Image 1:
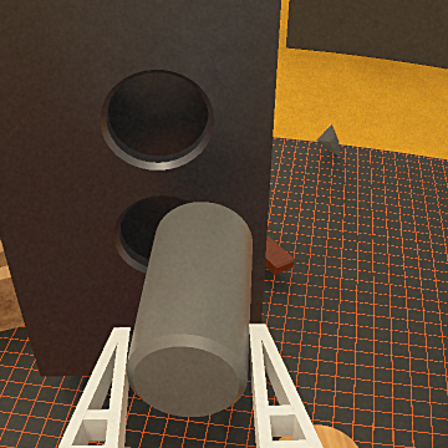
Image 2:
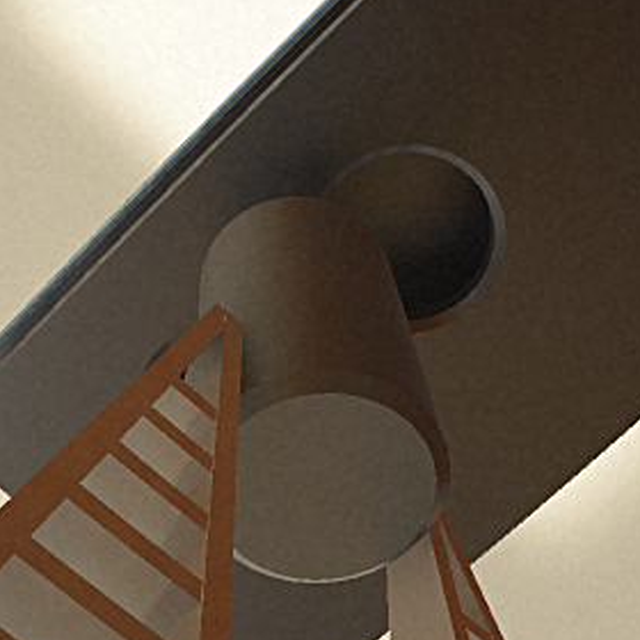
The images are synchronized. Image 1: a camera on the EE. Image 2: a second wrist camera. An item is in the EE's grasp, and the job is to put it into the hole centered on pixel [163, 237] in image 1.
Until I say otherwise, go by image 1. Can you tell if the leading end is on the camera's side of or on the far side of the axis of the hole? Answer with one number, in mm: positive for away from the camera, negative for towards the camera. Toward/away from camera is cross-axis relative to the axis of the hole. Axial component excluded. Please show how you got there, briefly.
Image 1: leading end at (204, 239), hole at (163, 237)
Image 2: leading end at (295, 281), hole at (407, 241)
Let g be the gap along the axis, d the offset away from image 1's camera, and s the offset to the right in image 1
s ≈ 13.2 mm
In image 1 it looks -0.5 mm out along the axis: 0.6 g + 0.8 d - 0.04 s = -0.5
In image 2 it looks -18.9 mm across the axis (right is positive): 0.91 d - 0.42 s = -18.9
Solving: g = 19.6 mm, d = -14.7 mm
Answer: -14.7
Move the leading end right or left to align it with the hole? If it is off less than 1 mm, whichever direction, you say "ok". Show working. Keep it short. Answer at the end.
Leading end at (204, 239), hole at (163, 237)
Gap along the axis ≈ 19.8 mm
Pushed straight in, it lands at (204, 203)
Its miss has a component of 38.8 px right
Scale that way ≈ 2.94 px/mm
Offset = 38.8 / 2.94 = 13.2 mm
Answer: Left
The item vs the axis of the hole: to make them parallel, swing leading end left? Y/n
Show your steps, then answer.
Leading end at (204, 239)
50 mm back along its center line: (189, 356)
If it were straight, that would be at (205, 357)
The difference has a component of 16.2 px left
At about 3.94 px/mm, that's 16.2 / 3.94 = 4.1 mm
Its rear end leans asin(4.1 / 50) = 5° that way, so its leading end points right
Answer: Yes
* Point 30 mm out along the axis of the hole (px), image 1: (159, 295)
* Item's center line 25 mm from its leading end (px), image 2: (305, 353)
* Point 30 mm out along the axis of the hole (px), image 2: (426, 304)
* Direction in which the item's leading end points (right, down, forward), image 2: [-0.08, -0.34, 0.94]
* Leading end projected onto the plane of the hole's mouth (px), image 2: (295, 241)
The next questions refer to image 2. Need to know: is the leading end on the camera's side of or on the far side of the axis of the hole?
Camera's side
